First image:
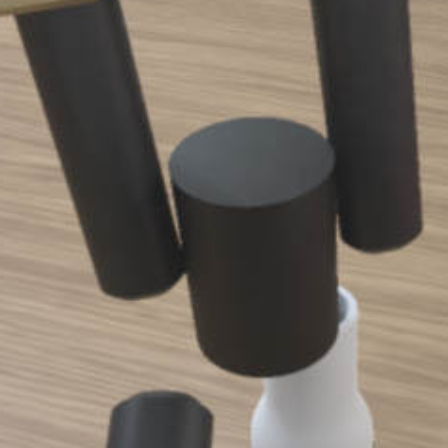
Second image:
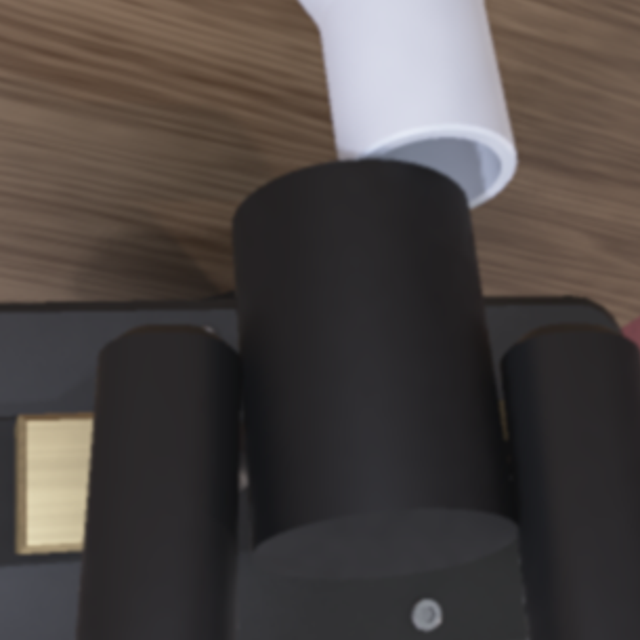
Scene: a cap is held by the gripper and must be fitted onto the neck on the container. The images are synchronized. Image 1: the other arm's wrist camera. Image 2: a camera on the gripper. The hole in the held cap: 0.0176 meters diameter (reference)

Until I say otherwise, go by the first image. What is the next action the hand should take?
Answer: Swing the cap's back end 3° away from the camera, pivoting on its leading end. Shift the cap 6.5 mm right and 5.7 mm away from the camera. Then slide it straight on.
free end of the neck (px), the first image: x=308, y=307
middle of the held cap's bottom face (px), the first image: x=268, y=329
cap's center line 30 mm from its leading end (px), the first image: x=252, y=164
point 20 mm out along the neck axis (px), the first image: x=304, y=201
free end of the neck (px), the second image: x=430, y=177
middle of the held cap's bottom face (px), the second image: x=350, y=217
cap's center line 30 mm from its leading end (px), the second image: x=384, y=536
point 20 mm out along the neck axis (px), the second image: x=466, y=380
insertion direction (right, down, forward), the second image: [-0.11, -0.87, 0.49]
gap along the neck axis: 0.7 mm
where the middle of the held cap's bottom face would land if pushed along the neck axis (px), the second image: x=349, y=211
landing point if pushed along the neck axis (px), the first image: x=268, y=332

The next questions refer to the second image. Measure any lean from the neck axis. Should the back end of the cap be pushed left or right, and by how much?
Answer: Right, 2°

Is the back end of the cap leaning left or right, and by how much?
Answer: Left, 2°
